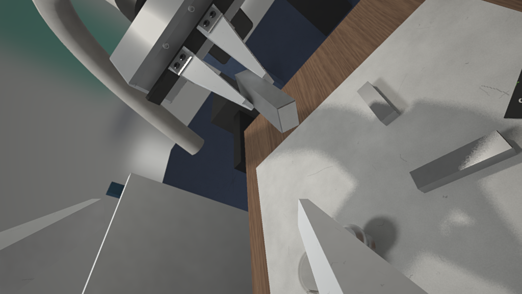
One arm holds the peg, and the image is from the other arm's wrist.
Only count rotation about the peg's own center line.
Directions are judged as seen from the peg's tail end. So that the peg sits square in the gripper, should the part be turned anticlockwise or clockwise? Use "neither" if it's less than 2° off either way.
clockwise
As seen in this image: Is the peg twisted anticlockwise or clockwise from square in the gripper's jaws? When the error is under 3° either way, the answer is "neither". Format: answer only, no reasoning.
clockwise
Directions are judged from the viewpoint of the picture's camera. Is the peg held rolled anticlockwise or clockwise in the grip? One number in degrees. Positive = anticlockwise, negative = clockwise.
-32
